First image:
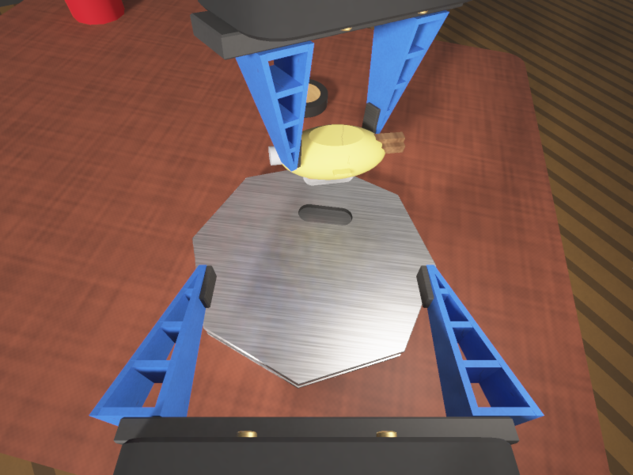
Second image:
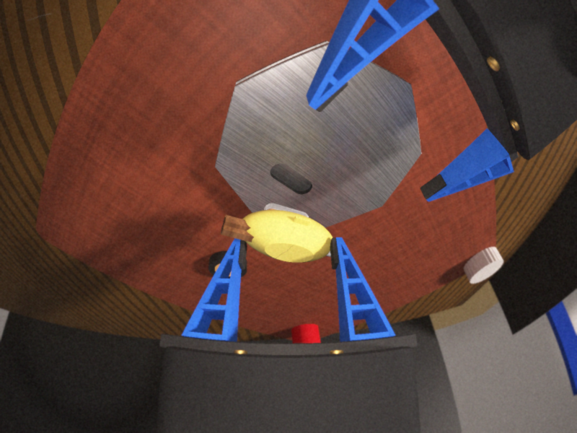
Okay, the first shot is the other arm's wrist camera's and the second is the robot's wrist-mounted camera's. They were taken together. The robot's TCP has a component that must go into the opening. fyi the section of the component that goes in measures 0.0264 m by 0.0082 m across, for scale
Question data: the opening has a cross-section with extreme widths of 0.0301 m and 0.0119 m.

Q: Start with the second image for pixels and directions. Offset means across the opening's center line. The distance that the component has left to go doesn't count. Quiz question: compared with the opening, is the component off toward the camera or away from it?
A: Away from it
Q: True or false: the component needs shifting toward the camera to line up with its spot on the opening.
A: True
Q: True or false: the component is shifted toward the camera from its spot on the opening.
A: False
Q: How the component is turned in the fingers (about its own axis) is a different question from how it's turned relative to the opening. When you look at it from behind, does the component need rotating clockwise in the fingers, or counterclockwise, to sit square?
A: counterclockwise
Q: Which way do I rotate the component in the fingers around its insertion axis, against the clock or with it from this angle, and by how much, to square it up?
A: Against the clock, 24°
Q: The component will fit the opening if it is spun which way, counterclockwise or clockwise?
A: clockwise
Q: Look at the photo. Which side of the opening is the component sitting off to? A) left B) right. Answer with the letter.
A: A
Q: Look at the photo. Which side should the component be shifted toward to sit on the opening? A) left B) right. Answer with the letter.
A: B
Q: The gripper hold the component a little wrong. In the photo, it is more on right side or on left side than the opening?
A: Left side
